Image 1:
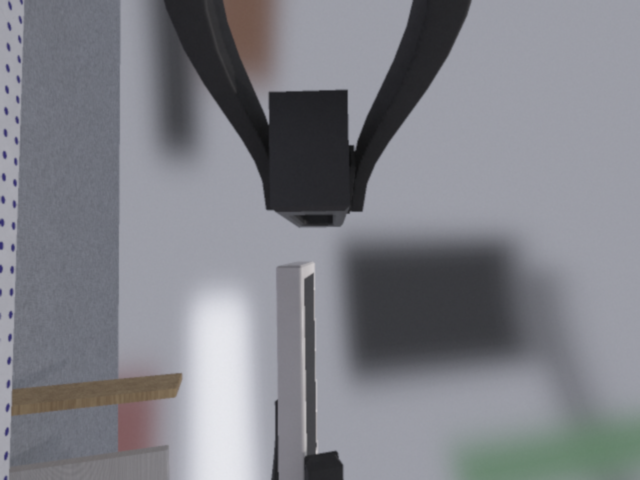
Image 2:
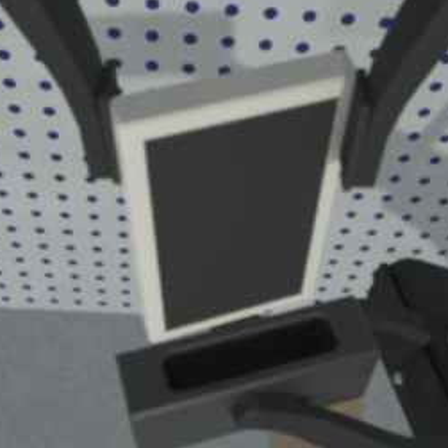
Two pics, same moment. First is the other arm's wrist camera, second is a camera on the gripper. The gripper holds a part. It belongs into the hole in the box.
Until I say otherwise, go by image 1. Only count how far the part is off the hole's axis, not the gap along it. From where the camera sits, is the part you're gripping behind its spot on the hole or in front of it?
Behind

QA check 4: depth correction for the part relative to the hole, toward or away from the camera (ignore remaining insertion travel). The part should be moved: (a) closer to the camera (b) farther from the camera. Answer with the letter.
a

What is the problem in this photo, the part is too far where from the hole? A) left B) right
A
